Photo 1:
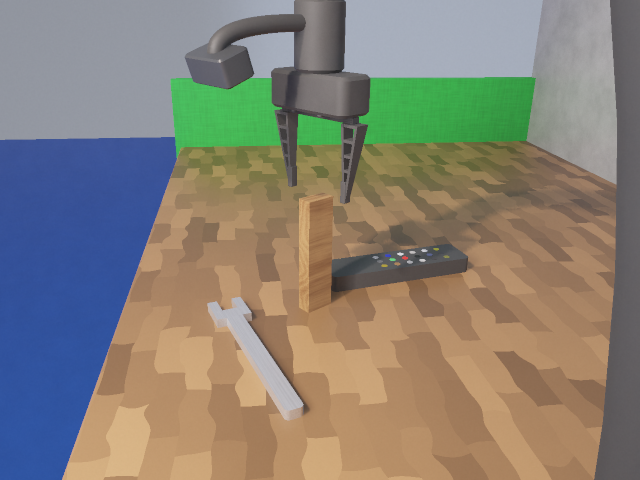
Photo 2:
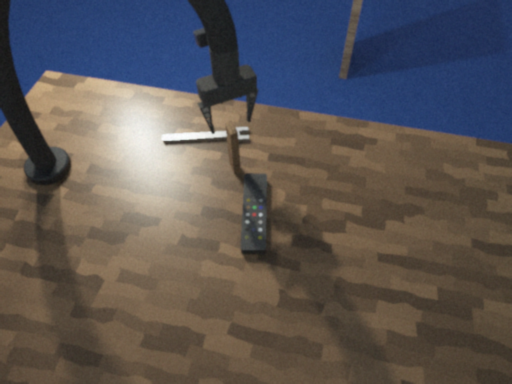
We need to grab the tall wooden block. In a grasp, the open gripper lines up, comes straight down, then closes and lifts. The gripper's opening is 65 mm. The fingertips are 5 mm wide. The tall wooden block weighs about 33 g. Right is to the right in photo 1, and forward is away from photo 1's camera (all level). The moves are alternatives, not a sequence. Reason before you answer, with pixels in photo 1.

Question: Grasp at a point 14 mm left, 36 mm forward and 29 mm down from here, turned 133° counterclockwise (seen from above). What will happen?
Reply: Open fingertips: [301, 220] and [305, 199]
Their height above the table: 93 mm
Way in: a finger hits the tall wooden block at [302, 198].
Answer: A finger hits the tall wooden block on the way in.

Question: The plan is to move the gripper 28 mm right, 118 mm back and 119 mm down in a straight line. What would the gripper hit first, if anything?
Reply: Path of the gripper's tip: [317, 193] to [348, 370]
Height above the table: 122 mm to 3 mm
After 39 mm, a finger hits the tall wooden block at [299, 221].
Answer: The tall wooden block

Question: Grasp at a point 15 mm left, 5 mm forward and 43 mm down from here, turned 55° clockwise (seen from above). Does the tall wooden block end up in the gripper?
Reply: Open fingertips: [294, 246] and [308, 222]
Their height above the table: 78 mm
Way in: clear.
The fingers overlap it by 40 mm from their tips.
They only catch its edge, so the first finger pushes it aside.
Answer: No

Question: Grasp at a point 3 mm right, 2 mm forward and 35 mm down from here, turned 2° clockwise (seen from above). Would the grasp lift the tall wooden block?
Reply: Open fingertips: [298, 218] and [343, 236]
Their height above the table: 86 mm
Way in: clear.
The fingers overlap it by 32 mm from their tips.
Width at the pads: 15 mm
Once gripped, the pads press on it head-on.
Weight: about 33 g
Center of mass: [315, 253], 4 mm horizontally from the middle of where it's gripped
The pads can hold that.
Answer: Yes

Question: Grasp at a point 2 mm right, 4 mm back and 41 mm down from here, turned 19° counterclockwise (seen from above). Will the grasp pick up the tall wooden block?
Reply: Open fingertips: [289, 229] and [349, 240]
Their height above the table: 81 mm
Way in: clear.
The fingers overlap it by 37 mm from their tips.
Width at the pads: 18 mm
Once gripped, the pads press on it head-on.
Weight: about 33 g
Center of mass: [315, 253], 2 mm horizontally from the middle of where it's gripped
The pads can hold that.
Answer: Yes.
